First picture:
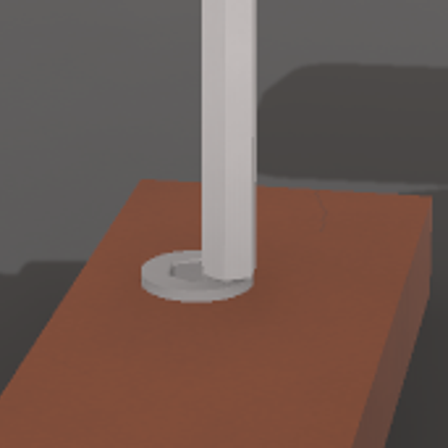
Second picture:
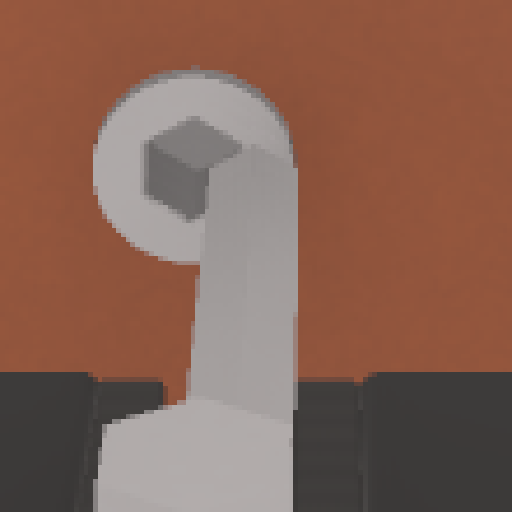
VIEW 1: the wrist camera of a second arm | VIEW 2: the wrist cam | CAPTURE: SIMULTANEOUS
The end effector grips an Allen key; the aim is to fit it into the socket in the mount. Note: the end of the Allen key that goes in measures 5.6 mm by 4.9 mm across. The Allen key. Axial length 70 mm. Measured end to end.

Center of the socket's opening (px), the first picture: x=197, y=270
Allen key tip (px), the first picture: x=229, y=274
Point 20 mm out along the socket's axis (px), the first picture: x=196, y=75
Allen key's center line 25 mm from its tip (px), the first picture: x=229, y=27
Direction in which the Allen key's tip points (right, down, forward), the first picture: [0.00, 0.93, 0.37]
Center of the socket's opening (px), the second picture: x=193, y=171
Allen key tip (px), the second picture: x=254, y=189
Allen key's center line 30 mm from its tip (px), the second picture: x=237, y=484
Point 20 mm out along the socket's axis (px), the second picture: x=172, y=350
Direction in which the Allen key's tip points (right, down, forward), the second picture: [-0.03, -0.24, 0.97]
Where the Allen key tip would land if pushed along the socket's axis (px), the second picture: x=254, y=187
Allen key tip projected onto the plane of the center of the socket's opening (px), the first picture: x=229, y=275
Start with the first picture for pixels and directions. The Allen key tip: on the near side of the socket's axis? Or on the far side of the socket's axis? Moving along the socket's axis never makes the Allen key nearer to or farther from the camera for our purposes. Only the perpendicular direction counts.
Near side
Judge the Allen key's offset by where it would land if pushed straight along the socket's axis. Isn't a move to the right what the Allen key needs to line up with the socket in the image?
No
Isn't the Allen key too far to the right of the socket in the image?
Yes
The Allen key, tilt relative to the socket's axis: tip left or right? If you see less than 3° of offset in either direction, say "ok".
ok
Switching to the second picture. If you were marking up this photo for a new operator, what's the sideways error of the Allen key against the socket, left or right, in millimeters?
Right, 3.4 mm
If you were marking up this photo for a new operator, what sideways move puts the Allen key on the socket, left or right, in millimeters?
Left, 3.4 mm
